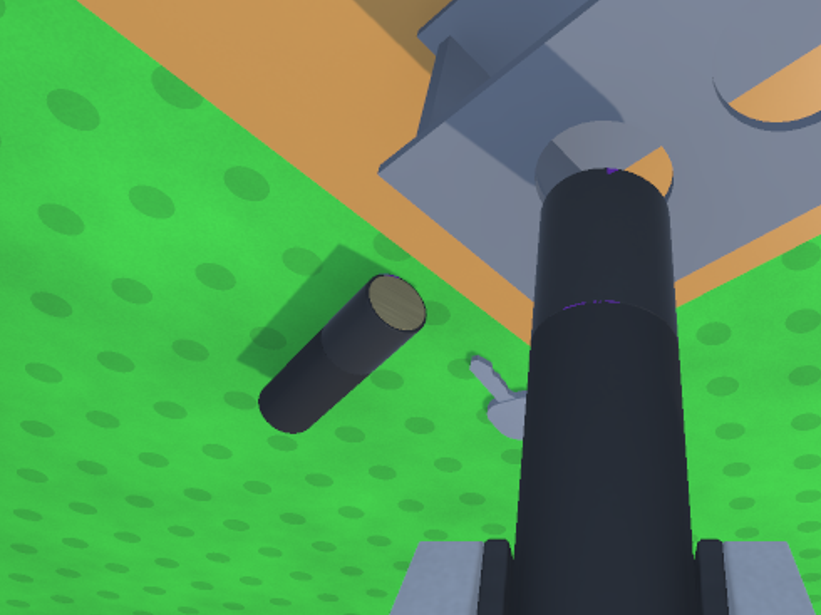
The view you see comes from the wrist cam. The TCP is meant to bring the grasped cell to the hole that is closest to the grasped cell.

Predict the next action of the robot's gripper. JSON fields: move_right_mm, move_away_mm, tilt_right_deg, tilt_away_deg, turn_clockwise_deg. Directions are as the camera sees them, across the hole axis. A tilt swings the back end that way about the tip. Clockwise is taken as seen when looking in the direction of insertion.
{"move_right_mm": -0.1, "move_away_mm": 1.2, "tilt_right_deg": 0, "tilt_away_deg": -1, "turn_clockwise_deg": 0}
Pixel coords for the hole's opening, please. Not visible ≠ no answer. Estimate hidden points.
(604, 181)
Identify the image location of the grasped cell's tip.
(605, 219)
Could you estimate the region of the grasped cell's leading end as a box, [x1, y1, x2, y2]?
[540, 166, 669, 266]
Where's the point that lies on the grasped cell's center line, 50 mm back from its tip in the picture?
(603, 542)
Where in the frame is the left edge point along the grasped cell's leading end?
(540, 218)
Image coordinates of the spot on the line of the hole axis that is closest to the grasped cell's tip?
(603, 225)
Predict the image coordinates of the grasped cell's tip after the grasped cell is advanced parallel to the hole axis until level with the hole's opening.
(605, 175)
